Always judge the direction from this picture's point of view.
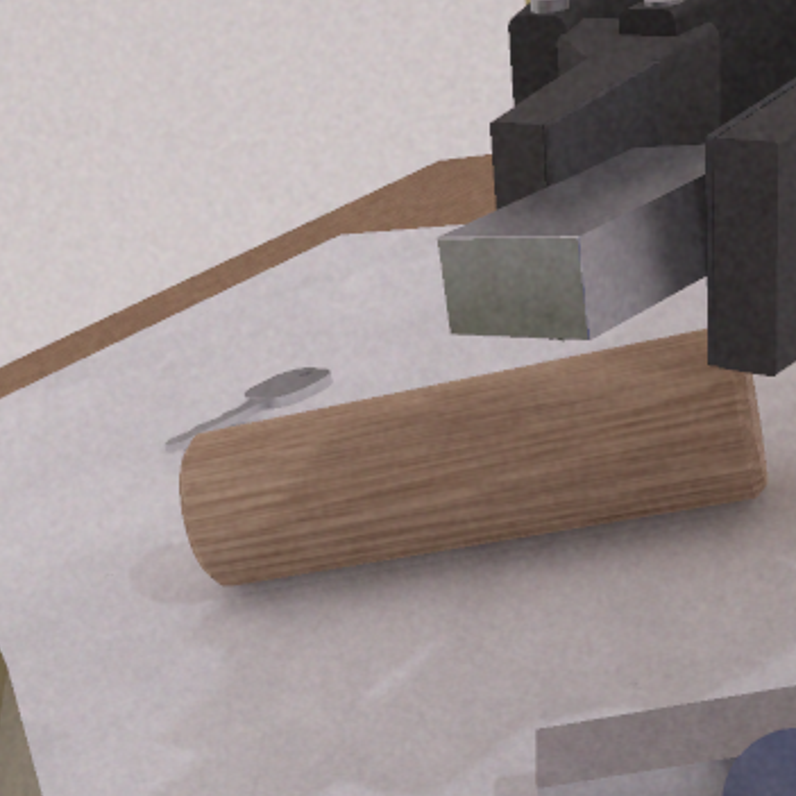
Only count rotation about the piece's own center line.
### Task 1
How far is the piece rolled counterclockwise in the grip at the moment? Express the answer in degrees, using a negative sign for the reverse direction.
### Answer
7
